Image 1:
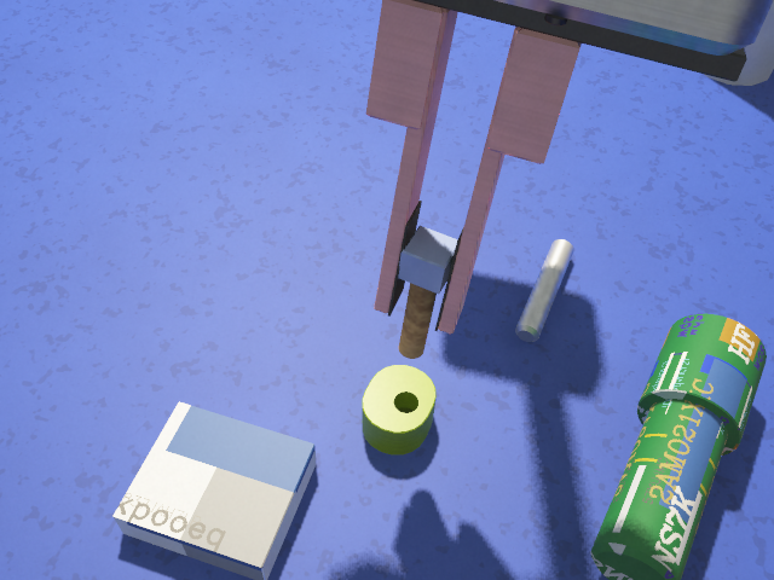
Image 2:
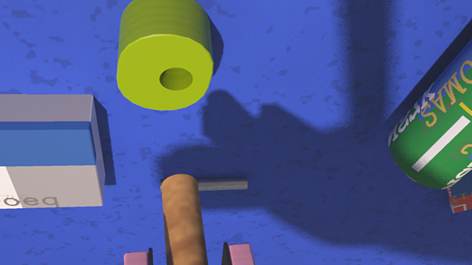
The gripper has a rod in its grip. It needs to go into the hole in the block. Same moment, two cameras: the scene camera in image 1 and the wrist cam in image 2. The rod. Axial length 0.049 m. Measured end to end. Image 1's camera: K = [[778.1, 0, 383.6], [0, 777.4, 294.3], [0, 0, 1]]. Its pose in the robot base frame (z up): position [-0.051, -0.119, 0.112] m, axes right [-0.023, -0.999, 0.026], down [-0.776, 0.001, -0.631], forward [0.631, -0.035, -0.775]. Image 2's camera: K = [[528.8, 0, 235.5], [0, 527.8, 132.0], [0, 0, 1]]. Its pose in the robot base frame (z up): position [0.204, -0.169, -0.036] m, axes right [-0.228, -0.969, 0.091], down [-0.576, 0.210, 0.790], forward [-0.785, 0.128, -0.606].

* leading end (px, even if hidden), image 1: (410, 350)
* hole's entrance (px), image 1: (406, 402)
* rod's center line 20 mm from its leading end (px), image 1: (418, 311)
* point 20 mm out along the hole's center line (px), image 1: (408, 372)
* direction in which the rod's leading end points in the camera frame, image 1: [-0.10, 0.68, 0.72]
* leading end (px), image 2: (179, 182)
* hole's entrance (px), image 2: (176, 79)
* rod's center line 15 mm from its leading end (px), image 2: (184, 236)
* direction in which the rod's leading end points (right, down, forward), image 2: [-0.15, -0.73, 0.67]
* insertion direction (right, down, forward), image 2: [-0.09, -0.79, 0.61]
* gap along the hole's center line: 0.034 m
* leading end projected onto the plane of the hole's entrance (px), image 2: (176, 79)
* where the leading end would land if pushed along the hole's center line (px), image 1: (406, 402)
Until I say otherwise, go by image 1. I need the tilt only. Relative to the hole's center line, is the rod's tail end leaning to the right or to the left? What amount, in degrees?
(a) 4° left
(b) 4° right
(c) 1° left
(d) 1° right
b
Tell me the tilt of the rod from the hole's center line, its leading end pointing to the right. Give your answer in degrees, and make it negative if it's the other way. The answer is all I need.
-4
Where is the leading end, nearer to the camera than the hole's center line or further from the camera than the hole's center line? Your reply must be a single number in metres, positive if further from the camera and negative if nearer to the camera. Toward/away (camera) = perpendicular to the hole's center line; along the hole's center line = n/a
0.000
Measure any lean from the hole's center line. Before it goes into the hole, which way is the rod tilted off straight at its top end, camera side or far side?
Far side
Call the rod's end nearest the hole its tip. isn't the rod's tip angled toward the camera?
yes
